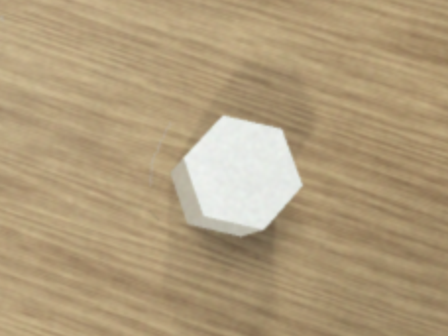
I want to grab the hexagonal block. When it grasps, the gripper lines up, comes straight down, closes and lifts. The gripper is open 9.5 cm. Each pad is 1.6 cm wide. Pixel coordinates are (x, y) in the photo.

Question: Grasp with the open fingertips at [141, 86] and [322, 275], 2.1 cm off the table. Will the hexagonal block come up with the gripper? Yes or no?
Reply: Yes
